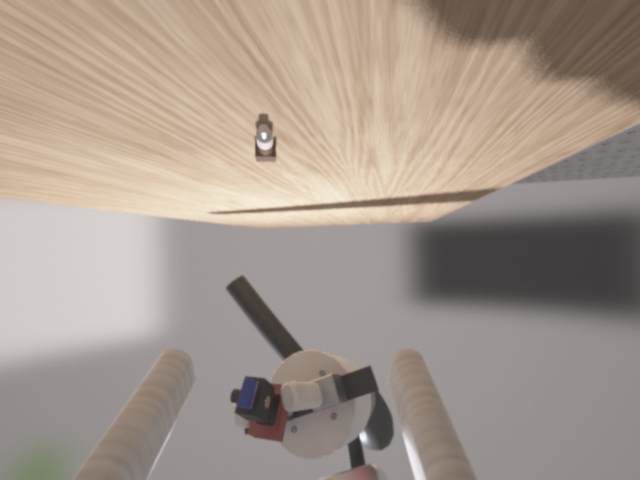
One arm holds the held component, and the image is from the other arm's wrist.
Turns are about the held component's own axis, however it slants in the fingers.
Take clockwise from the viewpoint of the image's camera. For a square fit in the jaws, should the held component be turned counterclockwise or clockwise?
Counterclockwise
